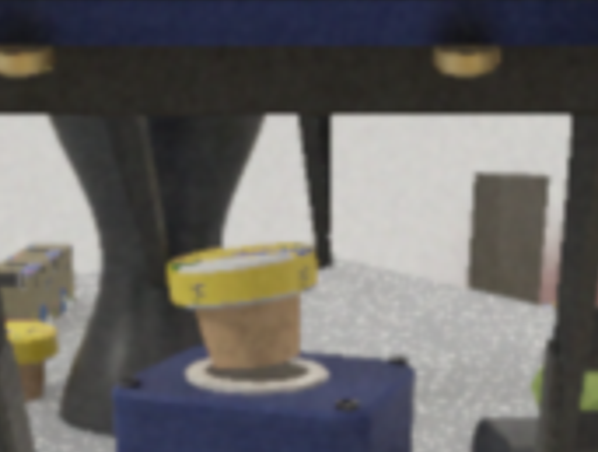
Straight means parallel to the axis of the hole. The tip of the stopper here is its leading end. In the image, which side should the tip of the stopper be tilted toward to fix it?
Left

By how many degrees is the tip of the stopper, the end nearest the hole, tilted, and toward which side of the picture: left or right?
8.5° to the right
